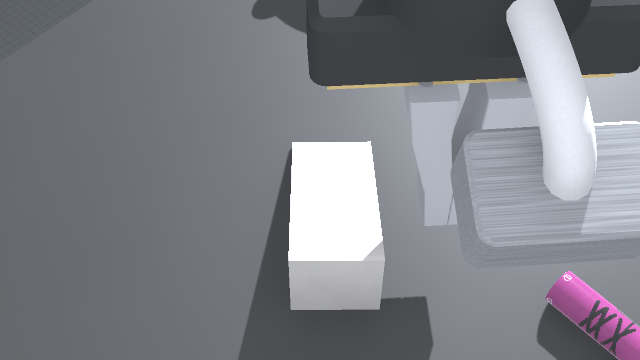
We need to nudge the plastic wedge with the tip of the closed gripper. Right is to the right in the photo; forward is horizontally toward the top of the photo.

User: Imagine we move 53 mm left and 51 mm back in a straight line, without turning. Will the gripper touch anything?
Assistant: Yes.
